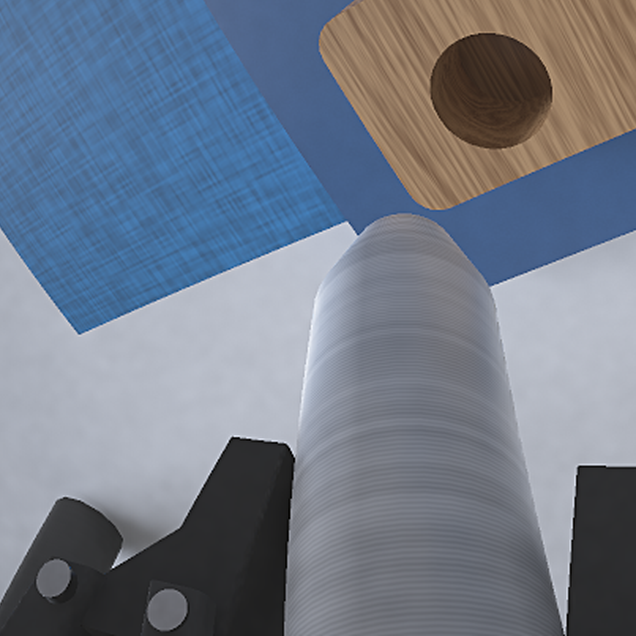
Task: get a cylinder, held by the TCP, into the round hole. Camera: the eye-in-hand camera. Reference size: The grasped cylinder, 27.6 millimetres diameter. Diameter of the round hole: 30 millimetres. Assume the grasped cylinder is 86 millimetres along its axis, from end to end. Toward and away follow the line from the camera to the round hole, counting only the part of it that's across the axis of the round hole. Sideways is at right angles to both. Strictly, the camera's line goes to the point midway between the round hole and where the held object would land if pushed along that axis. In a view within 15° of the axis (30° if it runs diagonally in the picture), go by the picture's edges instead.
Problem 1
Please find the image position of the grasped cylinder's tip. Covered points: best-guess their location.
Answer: (404, 260)
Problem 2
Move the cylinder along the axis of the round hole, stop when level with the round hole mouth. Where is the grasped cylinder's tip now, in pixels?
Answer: (482, 97)
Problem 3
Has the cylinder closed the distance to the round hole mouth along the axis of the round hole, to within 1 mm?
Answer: No
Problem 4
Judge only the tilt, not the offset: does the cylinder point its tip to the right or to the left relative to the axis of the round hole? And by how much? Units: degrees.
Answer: Left, 13°
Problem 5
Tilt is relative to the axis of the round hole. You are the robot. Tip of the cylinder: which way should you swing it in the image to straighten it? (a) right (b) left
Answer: a
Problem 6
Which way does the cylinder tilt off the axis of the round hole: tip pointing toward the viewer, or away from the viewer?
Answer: Away
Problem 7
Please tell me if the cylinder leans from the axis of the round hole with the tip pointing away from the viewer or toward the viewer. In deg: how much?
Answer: Away, 9°
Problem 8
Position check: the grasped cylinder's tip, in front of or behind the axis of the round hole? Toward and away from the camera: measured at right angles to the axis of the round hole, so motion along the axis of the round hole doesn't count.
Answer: Behind
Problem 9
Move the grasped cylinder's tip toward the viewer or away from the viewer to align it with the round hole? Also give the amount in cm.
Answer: Toward, 0.2 cm
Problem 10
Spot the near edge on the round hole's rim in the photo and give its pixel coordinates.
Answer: (517, 40)
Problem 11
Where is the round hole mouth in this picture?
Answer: (490, 92)
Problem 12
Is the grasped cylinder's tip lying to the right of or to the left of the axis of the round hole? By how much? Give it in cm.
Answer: Left, 0.1 cm
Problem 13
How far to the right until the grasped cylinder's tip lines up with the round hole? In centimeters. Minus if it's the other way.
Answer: 0.1
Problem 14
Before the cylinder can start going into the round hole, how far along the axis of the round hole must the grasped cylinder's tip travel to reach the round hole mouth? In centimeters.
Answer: 6.8 cm
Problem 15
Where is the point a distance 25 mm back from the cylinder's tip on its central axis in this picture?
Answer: (405, 355)
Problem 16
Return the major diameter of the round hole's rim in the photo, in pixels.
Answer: 124 px
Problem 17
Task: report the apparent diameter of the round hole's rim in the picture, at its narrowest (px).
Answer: 113 px
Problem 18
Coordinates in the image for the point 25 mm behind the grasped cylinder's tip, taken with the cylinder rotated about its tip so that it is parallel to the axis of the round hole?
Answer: (360, 361)
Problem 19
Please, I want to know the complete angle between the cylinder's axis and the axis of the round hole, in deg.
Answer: 15°
